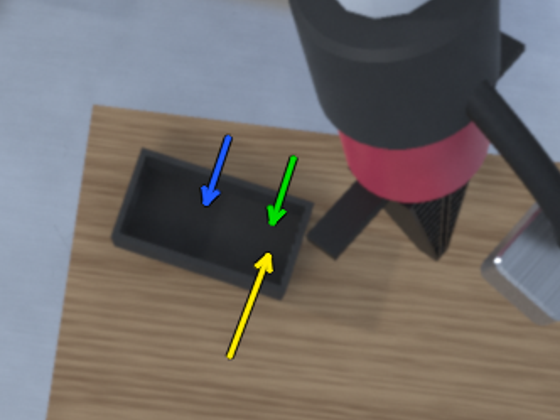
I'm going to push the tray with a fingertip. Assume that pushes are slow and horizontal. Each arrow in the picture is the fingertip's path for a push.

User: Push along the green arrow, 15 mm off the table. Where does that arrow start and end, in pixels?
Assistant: From (293, 158) to (272, 222)

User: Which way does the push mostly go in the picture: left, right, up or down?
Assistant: down

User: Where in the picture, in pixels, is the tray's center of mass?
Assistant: (212, 226)

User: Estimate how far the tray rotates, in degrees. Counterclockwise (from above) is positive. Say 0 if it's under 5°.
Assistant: -18
